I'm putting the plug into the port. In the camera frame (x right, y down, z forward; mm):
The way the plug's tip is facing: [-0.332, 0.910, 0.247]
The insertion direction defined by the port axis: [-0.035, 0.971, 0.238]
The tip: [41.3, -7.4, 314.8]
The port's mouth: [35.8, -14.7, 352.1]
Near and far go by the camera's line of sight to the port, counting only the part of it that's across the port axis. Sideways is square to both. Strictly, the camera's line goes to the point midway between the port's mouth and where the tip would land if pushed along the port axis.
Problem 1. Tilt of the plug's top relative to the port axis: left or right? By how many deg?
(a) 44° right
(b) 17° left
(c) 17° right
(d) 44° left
c
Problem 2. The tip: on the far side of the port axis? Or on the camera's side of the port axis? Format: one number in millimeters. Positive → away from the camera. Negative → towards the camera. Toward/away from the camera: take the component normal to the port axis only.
-37.0
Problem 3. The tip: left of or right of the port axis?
Right
